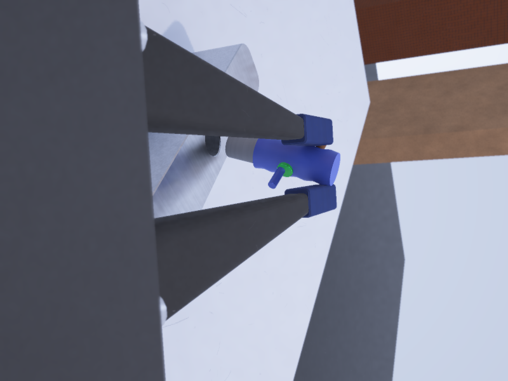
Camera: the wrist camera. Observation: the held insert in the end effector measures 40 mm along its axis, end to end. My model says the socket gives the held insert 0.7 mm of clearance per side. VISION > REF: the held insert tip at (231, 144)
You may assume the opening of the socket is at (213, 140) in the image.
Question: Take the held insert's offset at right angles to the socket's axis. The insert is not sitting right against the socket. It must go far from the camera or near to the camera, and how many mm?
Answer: Near to the camera, by 5.0 mm.
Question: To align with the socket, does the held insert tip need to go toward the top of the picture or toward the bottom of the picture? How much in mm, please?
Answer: 1.9 mm up
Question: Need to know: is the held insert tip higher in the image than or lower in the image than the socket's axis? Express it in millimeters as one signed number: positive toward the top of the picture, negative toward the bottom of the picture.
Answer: -1.9
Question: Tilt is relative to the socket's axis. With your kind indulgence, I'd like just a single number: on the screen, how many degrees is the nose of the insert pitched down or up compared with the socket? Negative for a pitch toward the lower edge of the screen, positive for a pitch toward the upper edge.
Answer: +17°
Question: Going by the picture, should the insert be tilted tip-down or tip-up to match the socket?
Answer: tip-down
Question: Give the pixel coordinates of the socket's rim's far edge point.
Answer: (220, 140)
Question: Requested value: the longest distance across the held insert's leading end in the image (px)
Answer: 25
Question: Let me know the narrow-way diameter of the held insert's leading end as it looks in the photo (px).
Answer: 10
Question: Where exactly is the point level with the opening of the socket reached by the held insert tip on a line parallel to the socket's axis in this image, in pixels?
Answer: (220, 145)
